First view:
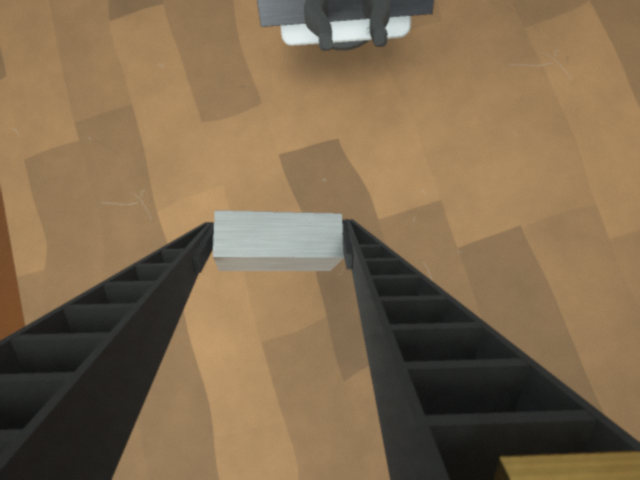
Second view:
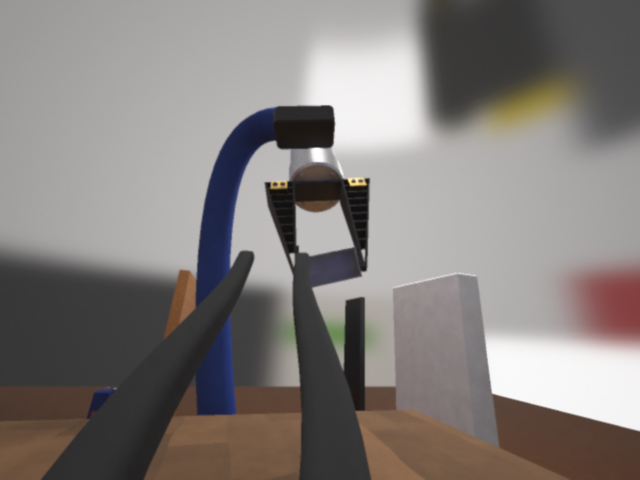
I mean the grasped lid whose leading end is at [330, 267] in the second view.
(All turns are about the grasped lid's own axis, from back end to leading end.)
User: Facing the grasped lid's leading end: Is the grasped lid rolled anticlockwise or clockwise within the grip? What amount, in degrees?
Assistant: 9° anticlockwise
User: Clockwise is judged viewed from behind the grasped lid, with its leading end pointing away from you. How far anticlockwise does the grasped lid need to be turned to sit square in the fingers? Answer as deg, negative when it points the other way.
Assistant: 9
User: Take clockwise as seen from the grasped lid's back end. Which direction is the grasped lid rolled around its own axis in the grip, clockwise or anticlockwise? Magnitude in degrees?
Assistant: 9° clockwise
